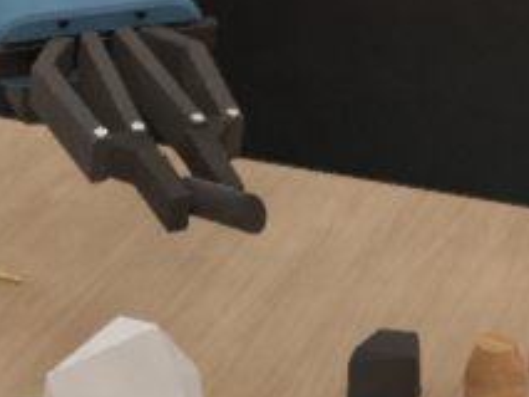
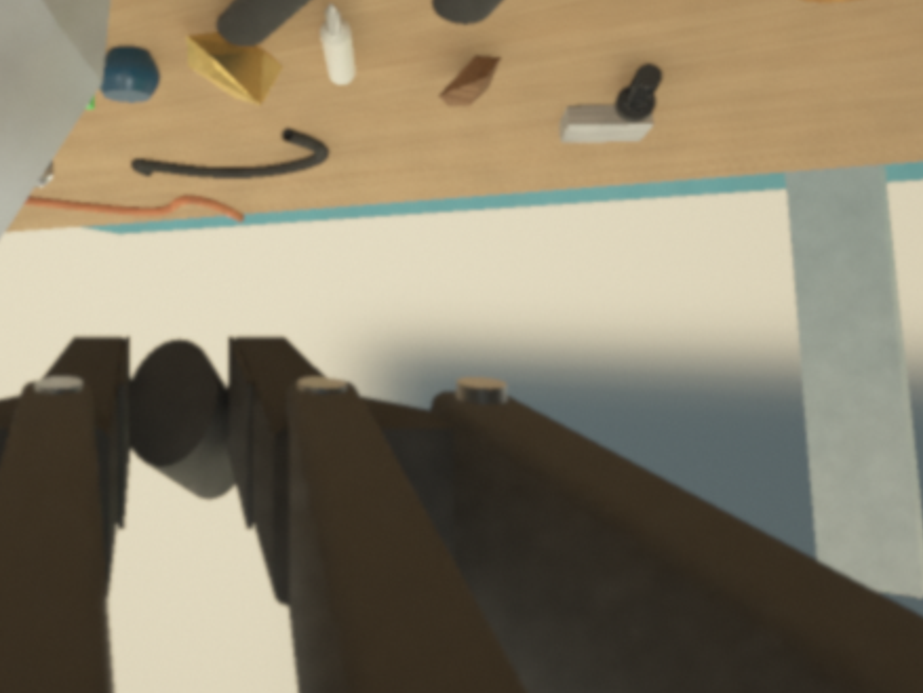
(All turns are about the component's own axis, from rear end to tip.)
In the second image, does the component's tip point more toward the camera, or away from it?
Away
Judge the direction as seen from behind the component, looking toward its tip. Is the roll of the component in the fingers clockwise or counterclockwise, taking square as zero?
Clockwise
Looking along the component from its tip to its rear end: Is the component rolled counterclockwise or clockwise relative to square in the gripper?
Counterclockwise
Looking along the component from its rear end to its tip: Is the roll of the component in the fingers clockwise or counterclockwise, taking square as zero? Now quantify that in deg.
Clockwise, 17°
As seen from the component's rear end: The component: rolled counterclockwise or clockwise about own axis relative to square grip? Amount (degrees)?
Clockwise, 17°
